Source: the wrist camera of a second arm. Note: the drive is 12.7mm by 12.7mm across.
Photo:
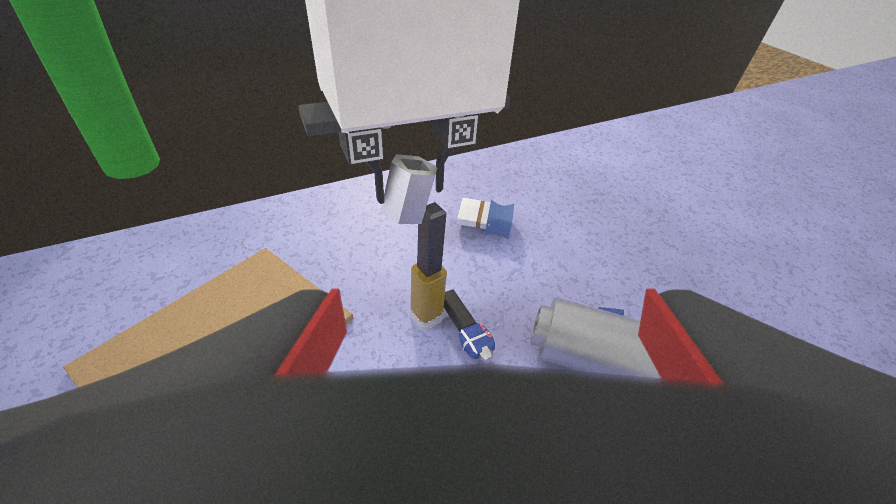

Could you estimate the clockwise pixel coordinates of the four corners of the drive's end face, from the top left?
(420, 206), (434, 200), (444, 210), (430, 215)

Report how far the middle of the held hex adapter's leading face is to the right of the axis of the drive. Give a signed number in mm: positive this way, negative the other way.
-17.2

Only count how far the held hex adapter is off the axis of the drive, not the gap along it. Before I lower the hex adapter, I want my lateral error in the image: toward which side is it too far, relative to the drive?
The left.

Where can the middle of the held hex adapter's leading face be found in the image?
(402, 213)

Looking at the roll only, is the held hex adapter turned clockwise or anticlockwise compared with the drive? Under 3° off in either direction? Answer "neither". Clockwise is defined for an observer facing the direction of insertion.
clockwise

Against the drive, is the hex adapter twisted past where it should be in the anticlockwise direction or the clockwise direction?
clockwise

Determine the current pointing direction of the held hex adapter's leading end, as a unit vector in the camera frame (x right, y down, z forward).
[-0.27, 0.81, 0.52]

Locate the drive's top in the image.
(432, 208)

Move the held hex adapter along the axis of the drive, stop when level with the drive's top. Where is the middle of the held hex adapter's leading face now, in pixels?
(402, 222)

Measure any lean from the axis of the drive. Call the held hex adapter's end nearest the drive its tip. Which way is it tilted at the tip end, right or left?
left

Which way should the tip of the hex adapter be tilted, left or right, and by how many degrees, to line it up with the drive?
Right, 12 degrees

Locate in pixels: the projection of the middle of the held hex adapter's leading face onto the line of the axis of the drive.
(433, 198)

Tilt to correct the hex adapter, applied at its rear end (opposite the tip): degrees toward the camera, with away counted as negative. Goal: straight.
11°

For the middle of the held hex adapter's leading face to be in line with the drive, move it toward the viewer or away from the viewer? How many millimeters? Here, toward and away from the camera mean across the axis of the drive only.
14.4 mm away

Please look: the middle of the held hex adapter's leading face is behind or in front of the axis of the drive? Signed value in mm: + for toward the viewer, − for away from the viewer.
14.4

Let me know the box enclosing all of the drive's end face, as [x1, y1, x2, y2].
[420, 200, 444, 215]
